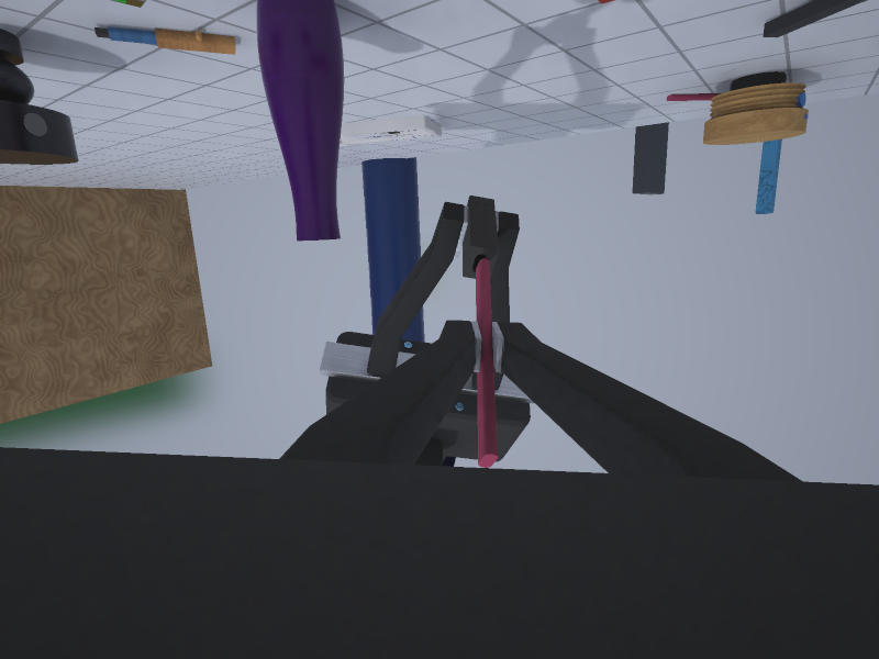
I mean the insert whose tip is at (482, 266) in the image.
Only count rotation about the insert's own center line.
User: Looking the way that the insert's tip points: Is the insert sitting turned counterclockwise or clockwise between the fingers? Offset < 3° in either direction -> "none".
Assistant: Clockwise
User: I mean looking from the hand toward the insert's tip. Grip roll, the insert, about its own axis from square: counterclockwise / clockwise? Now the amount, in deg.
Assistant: Clockwise, 13°
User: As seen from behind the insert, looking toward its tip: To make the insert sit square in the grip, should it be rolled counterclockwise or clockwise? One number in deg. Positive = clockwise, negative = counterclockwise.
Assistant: -13
